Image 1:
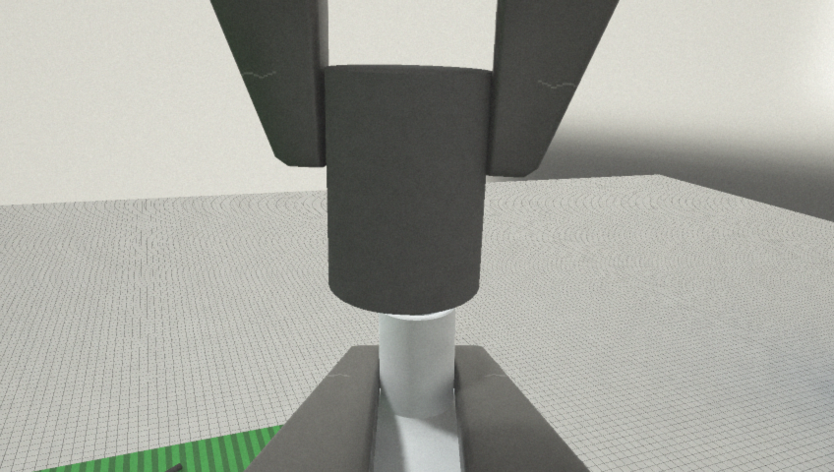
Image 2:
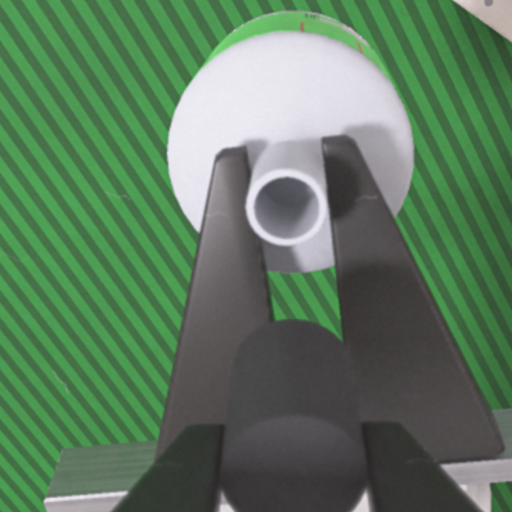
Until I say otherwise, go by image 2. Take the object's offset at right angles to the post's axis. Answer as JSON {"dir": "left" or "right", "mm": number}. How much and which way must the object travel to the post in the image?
{"dir": "left", "mm": 2.1}
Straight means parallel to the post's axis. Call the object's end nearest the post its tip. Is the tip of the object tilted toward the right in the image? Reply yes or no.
no
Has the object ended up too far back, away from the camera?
Yes
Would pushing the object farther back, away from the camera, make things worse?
Yes
